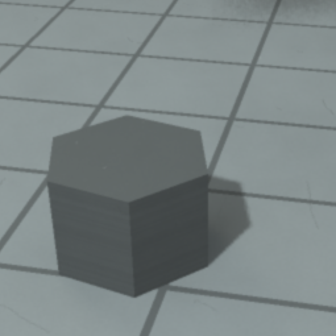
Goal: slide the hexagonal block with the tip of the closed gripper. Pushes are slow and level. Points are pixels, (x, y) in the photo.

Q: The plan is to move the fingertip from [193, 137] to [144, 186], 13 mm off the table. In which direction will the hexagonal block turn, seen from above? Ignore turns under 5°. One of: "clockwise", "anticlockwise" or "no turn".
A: no turn
